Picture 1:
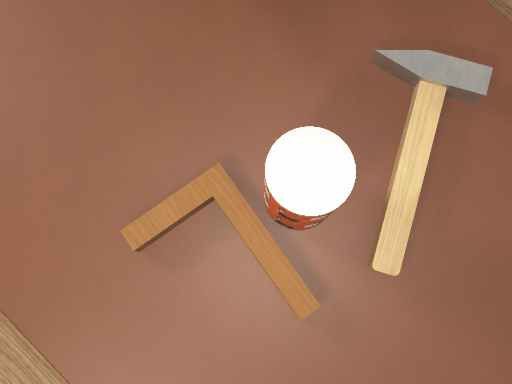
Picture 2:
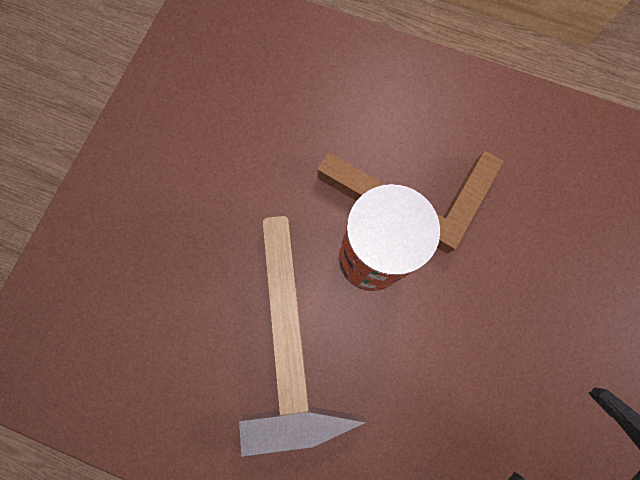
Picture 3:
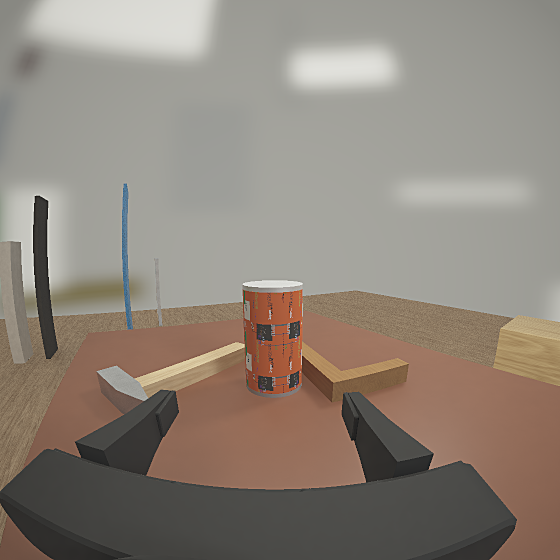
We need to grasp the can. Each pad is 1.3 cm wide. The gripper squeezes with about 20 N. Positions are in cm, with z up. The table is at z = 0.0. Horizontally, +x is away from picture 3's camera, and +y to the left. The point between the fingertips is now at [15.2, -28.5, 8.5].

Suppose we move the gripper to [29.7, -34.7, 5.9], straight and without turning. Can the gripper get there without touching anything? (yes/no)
yes

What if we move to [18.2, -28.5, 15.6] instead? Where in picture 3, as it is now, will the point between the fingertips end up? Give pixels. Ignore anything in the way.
[259, 255]

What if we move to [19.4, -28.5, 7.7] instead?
[263, 381]

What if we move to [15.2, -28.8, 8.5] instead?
[264, 406]

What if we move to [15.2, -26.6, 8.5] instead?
[219, 404]

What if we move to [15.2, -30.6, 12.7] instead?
[303, 323]

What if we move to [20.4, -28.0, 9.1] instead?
[255, 355]

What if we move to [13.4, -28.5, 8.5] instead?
[255, 428]

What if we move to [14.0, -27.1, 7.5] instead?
[225, 436]
